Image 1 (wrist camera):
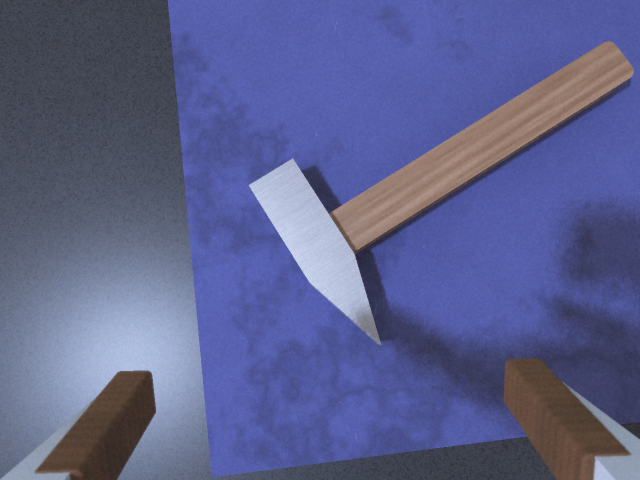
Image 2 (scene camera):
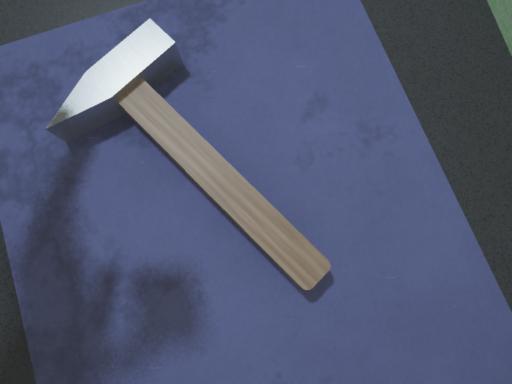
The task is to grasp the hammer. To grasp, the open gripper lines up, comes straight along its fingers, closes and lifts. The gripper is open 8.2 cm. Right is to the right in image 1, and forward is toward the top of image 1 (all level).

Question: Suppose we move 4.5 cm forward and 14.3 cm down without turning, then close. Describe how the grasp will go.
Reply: It slips out of the fingers as they lift.

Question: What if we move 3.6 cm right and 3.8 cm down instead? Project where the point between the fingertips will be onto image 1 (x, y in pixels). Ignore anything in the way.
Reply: [444, 369]

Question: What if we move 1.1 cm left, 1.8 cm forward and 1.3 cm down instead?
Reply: [288, 310]

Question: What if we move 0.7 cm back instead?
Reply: [328, 417]

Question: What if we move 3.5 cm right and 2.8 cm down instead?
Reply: [450, 373]
